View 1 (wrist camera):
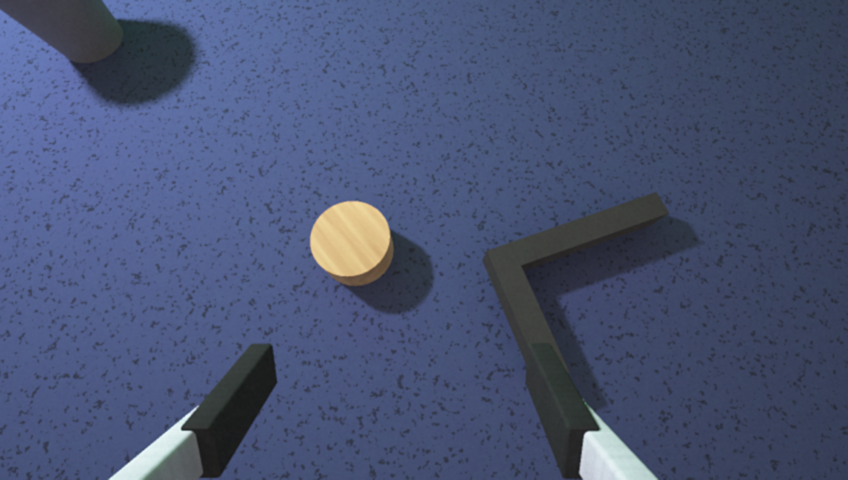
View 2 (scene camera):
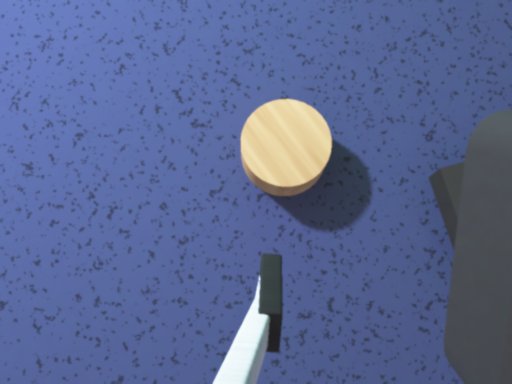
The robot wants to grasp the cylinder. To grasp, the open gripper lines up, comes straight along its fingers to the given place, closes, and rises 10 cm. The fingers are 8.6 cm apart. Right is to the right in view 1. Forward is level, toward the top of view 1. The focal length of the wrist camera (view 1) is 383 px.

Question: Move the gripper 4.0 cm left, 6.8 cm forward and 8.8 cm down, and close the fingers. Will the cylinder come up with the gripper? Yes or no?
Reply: No

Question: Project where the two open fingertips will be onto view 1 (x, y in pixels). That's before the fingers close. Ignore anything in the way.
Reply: (280, 252) and (418, 251)

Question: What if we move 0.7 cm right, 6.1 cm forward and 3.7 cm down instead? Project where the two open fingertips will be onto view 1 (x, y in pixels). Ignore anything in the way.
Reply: (333, 234) and (510, 233)

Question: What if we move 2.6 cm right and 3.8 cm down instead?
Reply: (368, 366) and (566, 366)

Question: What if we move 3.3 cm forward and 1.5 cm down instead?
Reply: (299, 279) and (510, 278)

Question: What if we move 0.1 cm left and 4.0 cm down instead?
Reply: (307, 366) and (502, 366)
